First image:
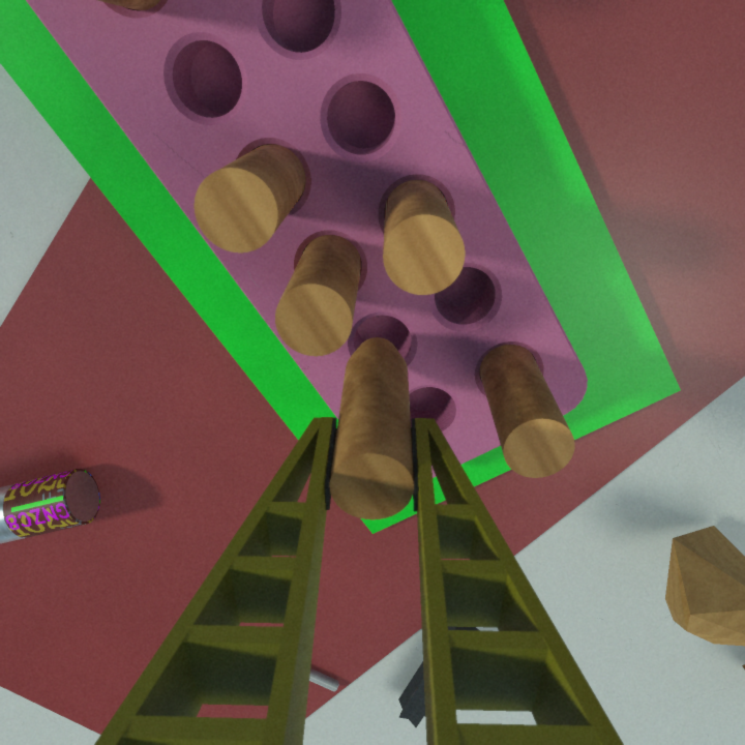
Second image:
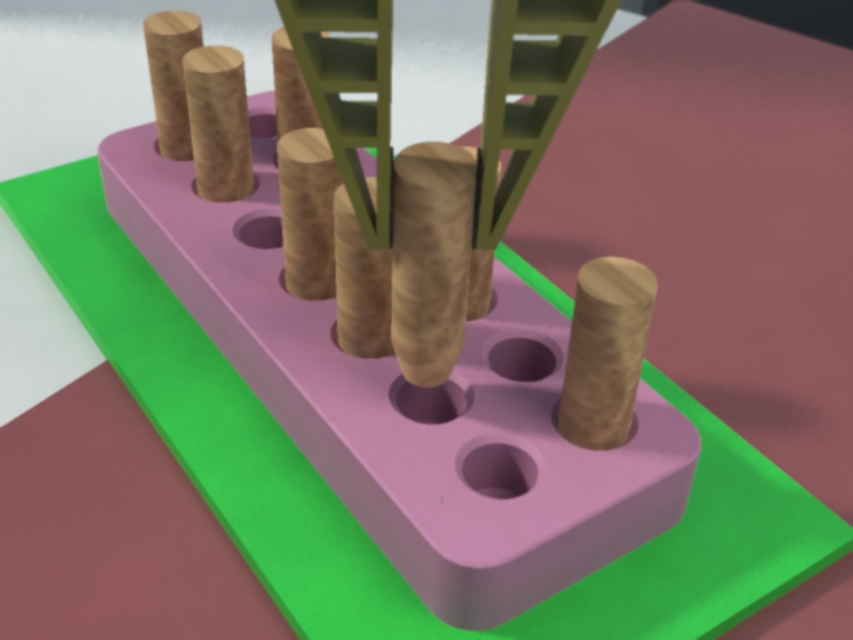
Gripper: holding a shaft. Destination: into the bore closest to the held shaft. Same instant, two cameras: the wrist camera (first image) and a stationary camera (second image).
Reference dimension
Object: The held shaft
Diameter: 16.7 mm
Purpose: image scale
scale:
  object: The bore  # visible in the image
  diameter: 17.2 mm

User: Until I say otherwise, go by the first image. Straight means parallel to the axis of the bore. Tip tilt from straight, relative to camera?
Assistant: 2° toward the camera.
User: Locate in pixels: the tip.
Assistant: [377, 355]
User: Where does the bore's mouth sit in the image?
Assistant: [382, 344]
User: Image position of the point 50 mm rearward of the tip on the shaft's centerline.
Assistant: [372, 465]
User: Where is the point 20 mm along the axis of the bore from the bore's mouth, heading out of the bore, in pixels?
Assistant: [381, 375]
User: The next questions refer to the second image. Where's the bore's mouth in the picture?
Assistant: [431, 394]
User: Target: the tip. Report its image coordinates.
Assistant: [426, 370]
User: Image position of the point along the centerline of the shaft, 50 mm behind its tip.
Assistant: [434, 193]
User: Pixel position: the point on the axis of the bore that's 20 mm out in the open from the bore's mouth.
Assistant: [434, 329]
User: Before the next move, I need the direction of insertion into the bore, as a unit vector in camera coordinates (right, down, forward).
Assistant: [-0.03, 0.78, 0.63]
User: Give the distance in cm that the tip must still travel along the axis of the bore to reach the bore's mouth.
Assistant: 0.8 cm
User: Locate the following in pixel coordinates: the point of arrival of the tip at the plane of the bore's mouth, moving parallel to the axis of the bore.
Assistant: [425, 394]
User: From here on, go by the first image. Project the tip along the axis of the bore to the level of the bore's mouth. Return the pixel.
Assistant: [377, 344]
